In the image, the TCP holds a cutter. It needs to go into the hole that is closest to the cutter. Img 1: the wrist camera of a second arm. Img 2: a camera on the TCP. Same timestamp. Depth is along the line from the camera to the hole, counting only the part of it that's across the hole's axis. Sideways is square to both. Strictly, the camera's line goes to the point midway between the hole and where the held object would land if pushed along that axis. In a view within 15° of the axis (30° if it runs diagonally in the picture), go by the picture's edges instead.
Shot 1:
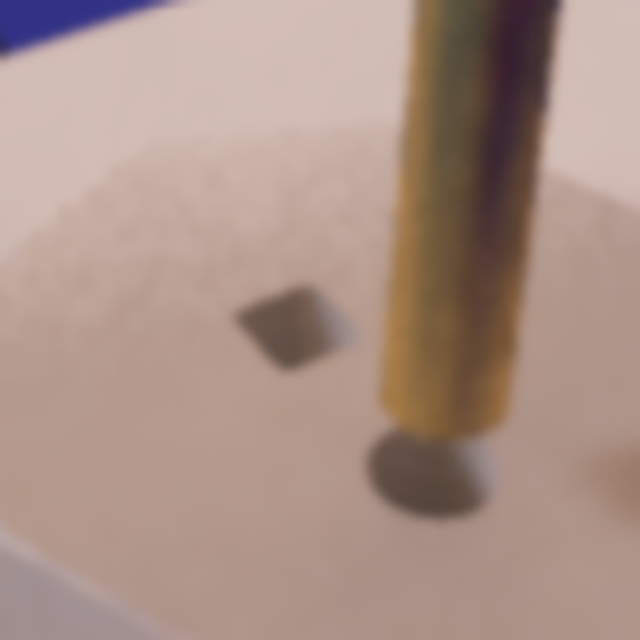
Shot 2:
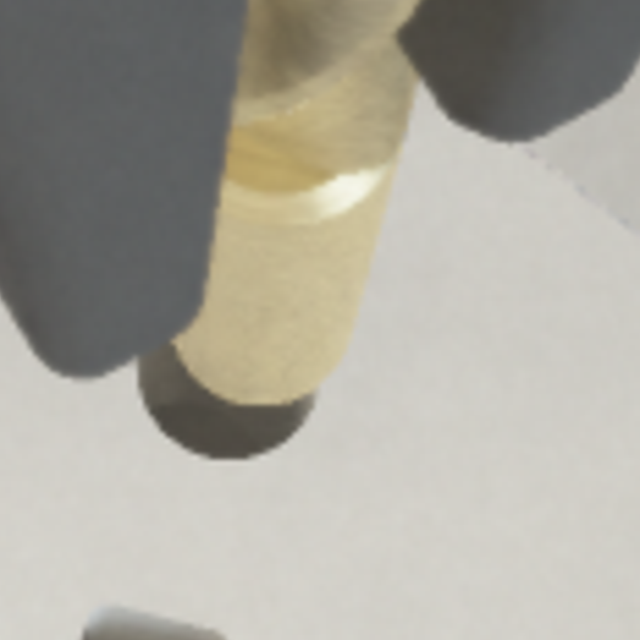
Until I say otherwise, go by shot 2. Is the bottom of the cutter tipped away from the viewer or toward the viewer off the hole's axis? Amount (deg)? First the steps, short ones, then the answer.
Bottom at (262, 317)
30 mm back along its center line: (276, 169)
If it were straight, that would be at (359, 77)
The difference has a component of 111.7 px toward the viewer
At about 26.09 px/mm, that's 111.7 / 26.09 = 4.3 mm
Its top leans asin(4.3 / 30) = 8° that way, so its bottom points away from the viewer
=> 8° away
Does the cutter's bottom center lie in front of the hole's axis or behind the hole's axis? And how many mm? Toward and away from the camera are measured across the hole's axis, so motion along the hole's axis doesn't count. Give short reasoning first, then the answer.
Shot 2: bottom at (262, 317), hole at (229, 369)
Shot 1: bottom at (442, 410), hole at (432, 470)
Let g be the gap along the axis, d the offset away from shot 2's camera, and s the offset to the right in shot 2
s ≈ 0.6 mm
In shot 2 it looks 2.8 mm out along the axis: 0.29 g + 0.96 d - 0.01 s = 2.8
In shot 1 it looks 4.0 mm out along the axis: 0.7 g - 0.58 d - 0.42 s = 4.0
Solving: g = 6.8 mm, d = 0.9 mm
=> 0.9 mm behind
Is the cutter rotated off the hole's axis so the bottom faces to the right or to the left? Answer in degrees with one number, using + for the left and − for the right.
-3
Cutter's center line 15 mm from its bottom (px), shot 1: (464, 218)
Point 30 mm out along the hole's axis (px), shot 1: (488, 125)
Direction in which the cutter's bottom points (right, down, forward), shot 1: [-0.01, 0.82, 0.57]
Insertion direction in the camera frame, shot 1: [-0.02, 0.72, 0.69]
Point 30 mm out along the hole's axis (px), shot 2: (311, 157)
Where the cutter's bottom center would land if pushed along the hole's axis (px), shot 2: (246, 357)
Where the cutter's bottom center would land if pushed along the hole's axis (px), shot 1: (431, 481)
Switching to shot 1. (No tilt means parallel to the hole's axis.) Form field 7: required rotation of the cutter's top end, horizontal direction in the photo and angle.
Right, 2°
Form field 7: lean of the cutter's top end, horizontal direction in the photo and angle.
Left, 2°
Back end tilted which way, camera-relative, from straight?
Away from the camera.
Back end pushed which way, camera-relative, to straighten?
Toward the camera.
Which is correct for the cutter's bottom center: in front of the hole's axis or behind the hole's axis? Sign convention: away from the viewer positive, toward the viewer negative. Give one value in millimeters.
-1.0
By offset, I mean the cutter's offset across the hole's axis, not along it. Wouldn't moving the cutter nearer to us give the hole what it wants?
No
